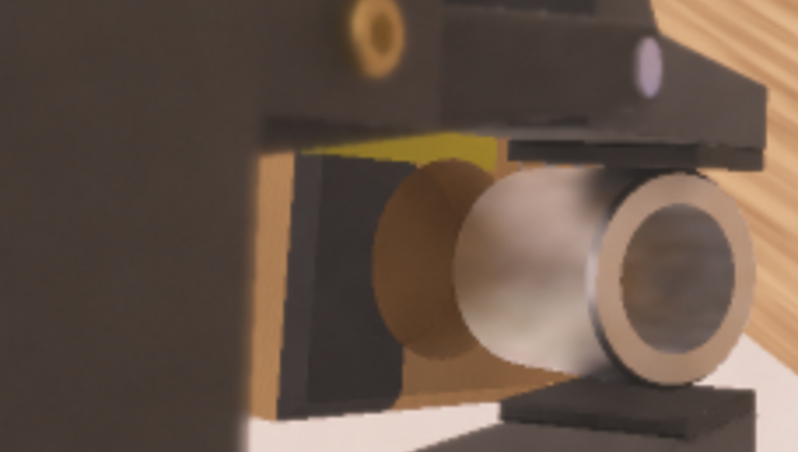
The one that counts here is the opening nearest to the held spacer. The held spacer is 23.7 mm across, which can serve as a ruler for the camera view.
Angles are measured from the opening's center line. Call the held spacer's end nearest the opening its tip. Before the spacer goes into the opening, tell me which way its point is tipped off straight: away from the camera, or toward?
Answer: Away
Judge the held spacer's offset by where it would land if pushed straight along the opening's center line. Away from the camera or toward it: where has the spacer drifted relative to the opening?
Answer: Away from it
